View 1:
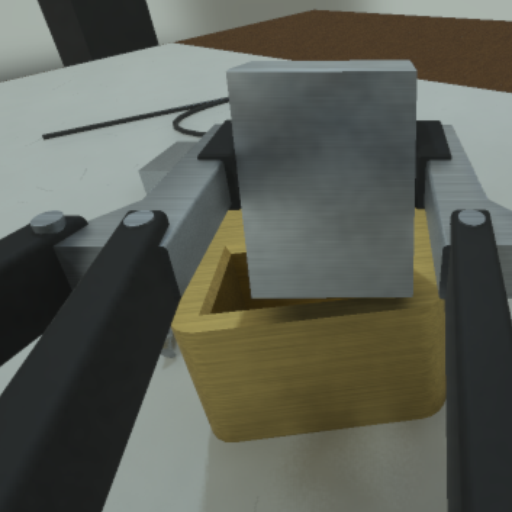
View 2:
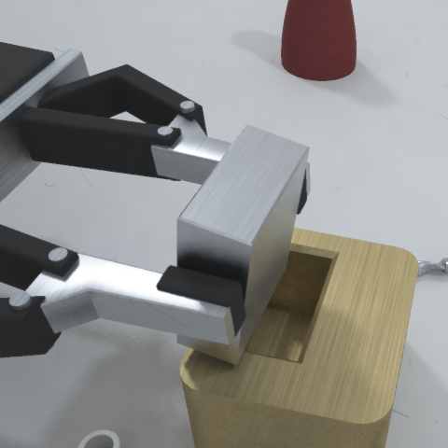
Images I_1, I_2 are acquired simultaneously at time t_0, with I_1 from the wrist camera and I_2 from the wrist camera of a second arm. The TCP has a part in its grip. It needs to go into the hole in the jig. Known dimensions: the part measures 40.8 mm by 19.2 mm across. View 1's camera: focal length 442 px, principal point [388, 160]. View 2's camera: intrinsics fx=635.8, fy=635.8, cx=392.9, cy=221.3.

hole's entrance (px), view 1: [300, 267]
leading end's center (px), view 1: [336, 278]
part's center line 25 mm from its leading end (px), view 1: [332, 193]
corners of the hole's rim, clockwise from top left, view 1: [229, 248], [376, 233], [382, 290], [208, 309]
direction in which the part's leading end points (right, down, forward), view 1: [0.00, 0.95, 0.31]
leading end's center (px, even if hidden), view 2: [235, 304]
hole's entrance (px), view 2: [279, 294]
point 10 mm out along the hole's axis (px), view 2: [279, 274]
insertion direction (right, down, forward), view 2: [-0.10, 0.75, 0.66]
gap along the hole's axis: 5 mm
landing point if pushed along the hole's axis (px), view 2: [235, 313]
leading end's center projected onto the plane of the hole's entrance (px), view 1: [338, 290]
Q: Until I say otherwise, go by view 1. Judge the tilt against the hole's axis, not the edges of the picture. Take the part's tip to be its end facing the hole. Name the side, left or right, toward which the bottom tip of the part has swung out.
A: left
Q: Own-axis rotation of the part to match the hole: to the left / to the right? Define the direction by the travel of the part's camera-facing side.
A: right
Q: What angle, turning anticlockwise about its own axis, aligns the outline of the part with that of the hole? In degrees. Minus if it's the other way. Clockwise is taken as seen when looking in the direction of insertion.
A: 4
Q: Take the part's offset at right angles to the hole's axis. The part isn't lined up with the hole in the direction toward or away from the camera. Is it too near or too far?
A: Too near
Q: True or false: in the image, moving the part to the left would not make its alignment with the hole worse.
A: True
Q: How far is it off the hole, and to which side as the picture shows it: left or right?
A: 10 mm to the right
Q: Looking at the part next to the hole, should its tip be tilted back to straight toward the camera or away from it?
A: Its tip should be tilted back away from the camera.
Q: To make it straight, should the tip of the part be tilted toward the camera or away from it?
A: The tip should be tilted 8° away from the camera.
